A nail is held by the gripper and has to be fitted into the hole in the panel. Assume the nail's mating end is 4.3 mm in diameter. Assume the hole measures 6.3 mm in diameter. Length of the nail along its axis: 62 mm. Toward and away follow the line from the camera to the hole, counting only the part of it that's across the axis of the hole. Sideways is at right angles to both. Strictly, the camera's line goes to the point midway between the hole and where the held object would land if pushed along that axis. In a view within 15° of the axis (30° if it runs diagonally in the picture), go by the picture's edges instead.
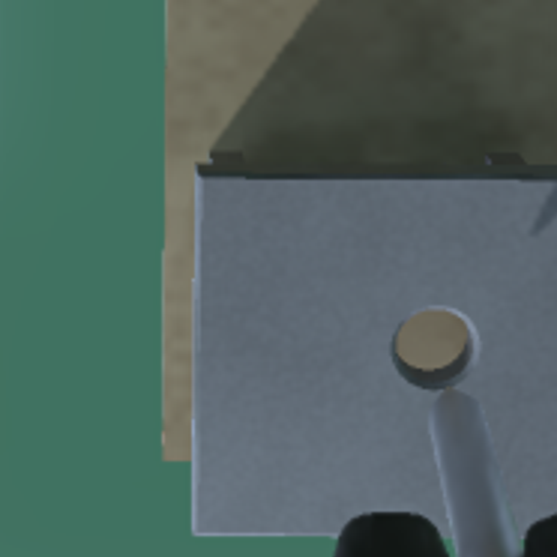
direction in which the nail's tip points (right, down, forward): [0.10, -0.18, 0.98]
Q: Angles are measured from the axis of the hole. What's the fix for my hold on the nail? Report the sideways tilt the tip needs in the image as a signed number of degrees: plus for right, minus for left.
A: -3°
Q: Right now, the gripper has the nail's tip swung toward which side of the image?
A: Right
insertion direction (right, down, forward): [0.03, -0.18, 0.98]
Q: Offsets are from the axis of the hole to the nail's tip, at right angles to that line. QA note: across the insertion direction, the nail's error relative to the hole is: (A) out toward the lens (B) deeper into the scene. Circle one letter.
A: B
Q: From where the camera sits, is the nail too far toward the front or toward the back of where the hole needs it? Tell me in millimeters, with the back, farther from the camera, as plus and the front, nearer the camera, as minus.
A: +0.7 mm
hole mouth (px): (435, 347)
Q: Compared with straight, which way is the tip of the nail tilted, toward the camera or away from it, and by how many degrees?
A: Away from the camera, 2°
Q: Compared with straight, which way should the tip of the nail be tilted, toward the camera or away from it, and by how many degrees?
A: Toward the camera, 2°
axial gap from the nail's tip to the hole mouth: 7.7 mm
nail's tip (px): (449, 389)
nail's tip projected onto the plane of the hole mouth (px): (434, 356)
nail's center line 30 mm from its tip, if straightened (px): (518, 550)
